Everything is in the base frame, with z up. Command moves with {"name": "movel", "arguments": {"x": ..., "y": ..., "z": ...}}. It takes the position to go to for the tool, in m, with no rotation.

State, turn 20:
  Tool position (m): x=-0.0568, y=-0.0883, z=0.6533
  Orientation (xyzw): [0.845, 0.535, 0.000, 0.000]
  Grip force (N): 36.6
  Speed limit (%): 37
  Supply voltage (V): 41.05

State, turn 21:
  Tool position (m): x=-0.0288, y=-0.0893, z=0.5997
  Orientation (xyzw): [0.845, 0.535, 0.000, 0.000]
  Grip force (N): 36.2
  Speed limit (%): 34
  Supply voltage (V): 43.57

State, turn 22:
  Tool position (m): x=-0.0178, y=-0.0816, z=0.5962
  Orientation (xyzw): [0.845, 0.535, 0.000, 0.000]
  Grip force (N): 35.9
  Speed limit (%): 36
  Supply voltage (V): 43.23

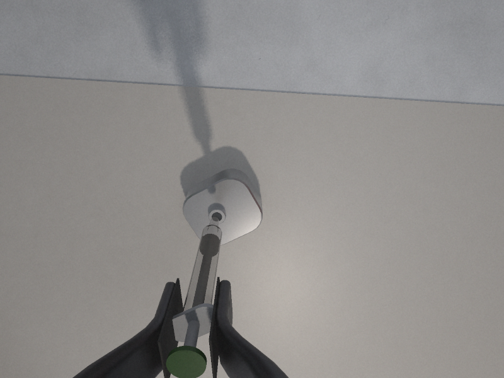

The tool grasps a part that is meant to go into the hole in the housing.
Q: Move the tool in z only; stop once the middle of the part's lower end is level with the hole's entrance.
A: {"name": "movel", "arguments": {"x": -0.0178, "y": -0.0816, "z": 0.5866}}

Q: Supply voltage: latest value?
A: 43.23 V

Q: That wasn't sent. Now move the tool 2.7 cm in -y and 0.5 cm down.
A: {"name": "movel", "arguments": {"x": -0.0178, "y": -0.1086, "z": 0.5912}}

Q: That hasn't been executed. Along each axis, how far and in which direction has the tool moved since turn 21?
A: x=0.0110, y=0.0077, z=-0.0035

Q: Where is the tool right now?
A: x=-0.0178, y=-0.0816, z=0.5962
